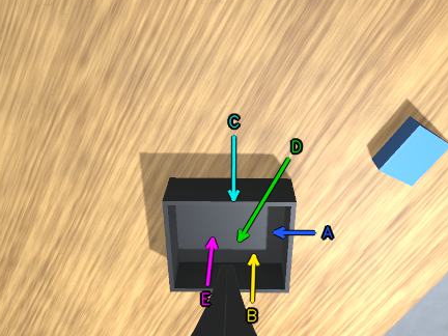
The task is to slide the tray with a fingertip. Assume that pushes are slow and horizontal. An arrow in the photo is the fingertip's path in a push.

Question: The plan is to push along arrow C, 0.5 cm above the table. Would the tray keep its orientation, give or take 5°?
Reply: Yes.
